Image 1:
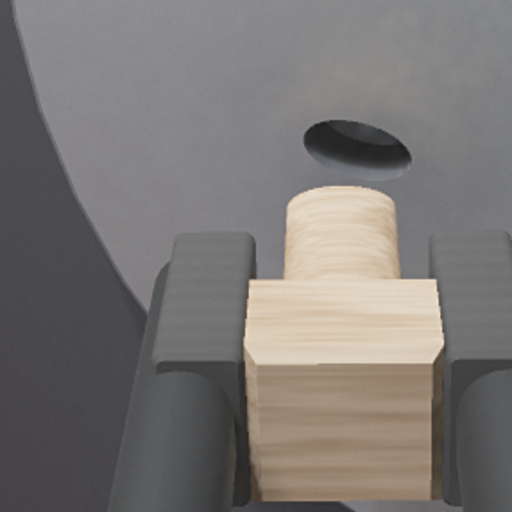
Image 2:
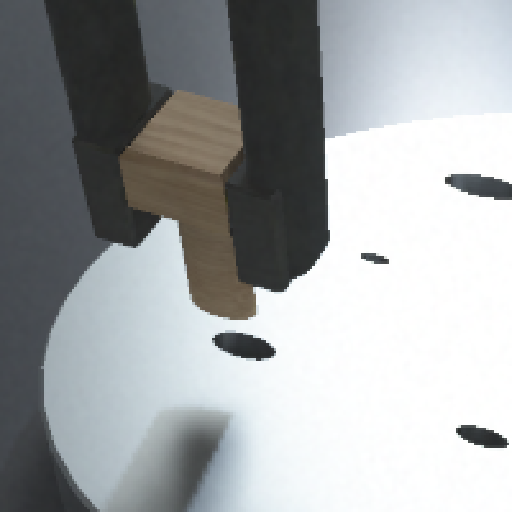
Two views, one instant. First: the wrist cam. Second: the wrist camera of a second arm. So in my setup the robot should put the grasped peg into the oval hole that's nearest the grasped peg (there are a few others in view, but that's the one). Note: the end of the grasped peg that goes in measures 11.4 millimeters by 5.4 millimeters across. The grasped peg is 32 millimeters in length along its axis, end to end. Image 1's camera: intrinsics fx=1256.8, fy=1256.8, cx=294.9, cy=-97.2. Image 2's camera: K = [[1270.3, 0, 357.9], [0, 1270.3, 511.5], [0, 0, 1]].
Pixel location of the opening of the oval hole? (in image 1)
[357, 150]
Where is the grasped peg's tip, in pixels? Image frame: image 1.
[341, 208]
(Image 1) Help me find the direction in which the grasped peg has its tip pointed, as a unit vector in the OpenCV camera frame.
[0.02, -0.34, 0.94]
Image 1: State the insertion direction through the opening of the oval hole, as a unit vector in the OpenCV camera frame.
[0.16, -0.12, 0.98]
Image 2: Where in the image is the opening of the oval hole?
[244, 345]
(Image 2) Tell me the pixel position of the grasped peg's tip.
[223, 304]
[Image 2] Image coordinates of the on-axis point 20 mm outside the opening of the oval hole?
[230, 231]
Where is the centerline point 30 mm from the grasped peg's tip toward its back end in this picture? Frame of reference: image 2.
[200, 144]
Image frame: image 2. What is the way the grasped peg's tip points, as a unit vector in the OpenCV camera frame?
[0.02, 0.59, 0.81]
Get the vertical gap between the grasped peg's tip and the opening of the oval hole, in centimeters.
0.9 cm
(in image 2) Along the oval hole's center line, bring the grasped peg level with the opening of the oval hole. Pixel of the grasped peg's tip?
[230, 355]
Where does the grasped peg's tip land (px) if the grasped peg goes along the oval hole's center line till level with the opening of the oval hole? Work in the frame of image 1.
[351, 178]
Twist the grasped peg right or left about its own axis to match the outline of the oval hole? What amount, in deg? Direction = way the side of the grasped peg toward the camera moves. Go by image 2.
Left, 12°
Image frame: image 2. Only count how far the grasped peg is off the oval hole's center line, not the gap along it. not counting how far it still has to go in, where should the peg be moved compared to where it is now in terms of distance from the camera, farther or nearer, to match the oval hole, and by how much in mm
farther, 2 mm
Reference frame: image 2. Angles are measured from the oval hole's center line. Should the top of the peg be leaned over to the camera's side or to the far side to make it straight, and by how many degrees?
To the far side, 15 degrees.
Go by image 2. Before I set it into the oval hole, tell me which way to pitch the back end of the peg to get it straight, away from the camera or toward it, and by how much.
Away from the camera by 15°
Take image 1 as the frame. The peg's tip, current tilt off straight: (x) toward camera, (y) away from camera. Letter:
x
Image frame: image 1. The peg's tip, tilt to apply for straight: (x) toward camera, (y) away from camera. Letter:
y
